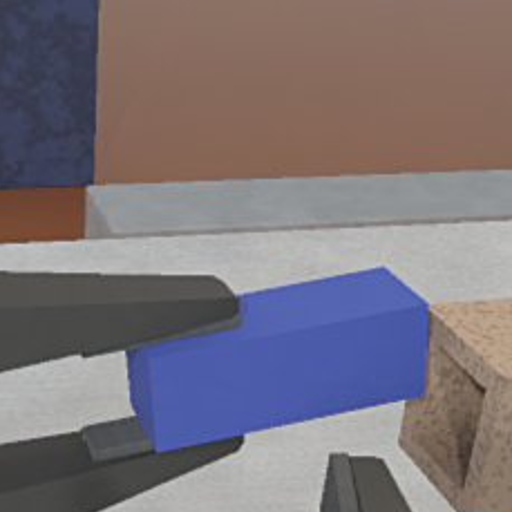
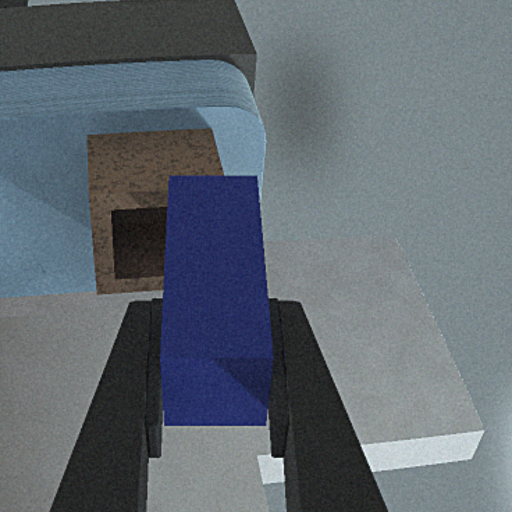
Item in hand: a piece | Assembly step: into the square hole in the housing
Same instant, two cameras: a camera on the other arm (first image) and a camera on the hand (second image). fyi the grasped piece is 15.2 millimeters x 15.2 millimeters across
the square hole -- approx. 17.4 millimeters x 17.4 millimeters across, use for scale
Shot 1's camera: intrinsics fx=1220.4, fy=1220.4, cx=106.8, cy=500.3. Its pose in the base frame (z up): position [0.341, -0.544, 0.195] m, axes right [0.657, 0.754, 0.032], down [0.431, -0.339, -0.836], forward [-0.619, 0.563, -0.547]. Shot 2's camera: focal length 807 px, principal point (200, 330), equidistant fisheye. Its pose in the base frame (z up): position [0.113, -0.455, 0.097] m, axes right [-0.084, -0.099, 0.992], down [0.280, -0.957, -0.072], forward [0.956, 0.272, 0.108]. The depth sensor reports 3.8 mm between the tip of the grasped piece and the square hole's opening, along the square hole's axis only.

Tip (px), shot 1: (403, 330)
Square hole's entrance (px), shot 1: (446, 414)
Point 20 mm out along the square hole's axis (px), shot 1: (323, 426)
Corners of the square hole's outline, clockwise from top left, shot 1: (430, 337), (486, 390), (462, 493), (411, 435)
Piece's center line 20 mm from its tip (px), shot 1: (280, 355)
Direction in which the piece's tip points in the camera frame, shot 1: [0.97, -0.21, 0.15]
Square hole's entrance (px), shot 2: (158, 243)
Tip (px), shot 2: (212, 209)
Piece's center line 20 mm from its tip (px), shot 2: (214, 286)
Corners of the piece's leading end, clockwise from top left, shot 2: (168, 175), (257, 175), (253, 242), (171, 242)
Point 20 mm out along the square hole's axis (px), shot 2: (169, 318)
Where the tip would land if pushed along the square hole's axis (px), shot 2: (209, 197)
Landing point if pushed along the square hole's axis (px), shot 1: (426, 328)

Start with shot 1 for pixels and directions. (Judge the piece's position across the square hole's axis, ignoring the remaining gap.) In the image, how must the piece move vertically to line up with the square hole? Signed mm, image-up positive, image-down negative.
-13.3 mm

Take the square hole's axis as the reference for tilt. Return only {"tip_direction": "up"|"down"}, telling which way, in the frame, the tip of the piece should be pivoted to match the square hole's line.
{"tip_direction": "down"}

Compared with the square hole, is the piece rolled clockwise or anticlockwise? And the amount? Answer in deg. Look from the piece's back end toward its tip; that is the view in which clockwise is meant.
Anticlockwise, 2 deg

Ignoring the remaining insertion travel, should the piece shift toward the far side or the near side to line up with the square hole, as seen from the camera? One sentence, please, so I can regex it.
It should shift toward the near side.

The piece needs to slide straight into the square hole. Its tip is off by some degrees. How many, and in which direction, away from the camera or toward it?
4 degrees, toward the camera.
